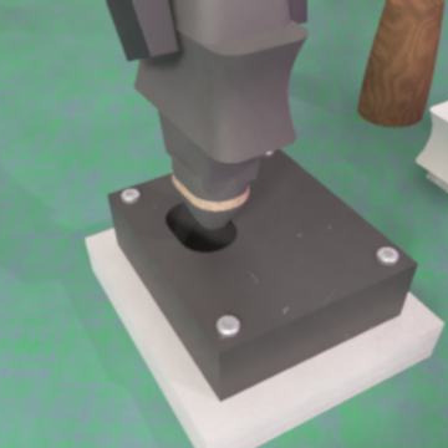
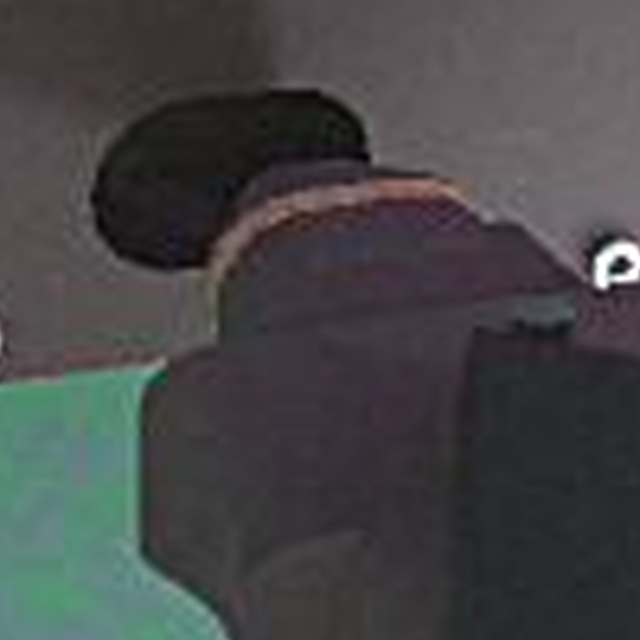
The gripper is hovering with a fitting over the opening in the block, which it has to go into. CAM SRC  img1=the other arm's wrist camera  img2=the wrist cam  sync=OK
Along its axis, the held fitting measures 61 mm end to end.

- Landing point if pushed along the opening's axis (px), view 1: (210, 232)
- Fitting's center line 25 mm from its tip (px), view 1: (209, 132)
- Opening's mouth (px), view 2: (232, 181)
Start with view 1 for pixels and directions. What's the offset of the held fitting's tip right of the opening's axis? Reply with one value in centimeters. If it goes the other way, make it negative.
0.27
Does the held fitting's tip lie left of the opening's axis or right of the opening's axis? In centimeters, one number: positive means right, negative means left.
0.27
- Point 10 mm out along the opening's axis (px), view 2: (270, 248)
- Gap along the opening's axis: 0.52 cm
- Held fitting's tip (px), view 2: (302, 200)
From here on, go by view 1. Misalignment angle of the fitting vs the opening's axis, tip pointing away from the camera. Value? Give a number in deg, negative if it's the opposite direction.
-1
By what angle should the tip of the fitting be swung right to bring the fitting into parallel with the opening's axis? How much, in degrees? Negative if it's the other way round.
1
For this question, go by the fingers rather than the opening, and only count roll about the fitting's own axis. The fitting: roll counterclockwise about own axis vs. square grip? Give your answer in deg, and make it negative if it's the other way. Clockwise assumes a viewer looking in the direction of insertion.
6
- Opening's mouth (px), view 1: (200, 225)
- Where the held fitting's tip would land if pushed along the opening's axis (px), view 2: (282, 167)
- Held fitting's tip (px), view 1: (210, 217)
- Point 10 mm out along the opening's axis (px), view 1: (199, 195)
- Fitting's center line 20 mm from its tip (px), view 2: (389, 339)
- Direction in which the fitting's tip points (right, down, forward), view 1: [0.01, 0.69, 0.72]
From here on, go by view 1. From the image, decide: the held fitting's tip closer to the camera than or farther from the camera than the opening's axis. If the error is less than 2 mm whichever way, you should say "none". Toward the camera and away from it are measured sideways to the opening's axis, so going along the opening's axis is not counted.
Closer
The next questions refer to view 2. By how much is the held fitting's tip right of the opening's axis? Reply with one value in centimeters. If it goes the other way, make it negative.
0.41
